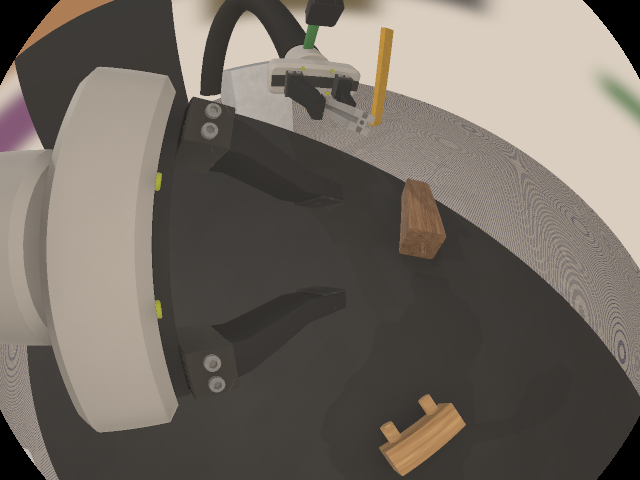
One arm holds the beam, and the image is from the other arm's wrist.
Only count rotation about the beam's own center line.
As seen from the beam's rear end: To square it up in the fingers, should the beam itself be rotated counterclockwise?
no
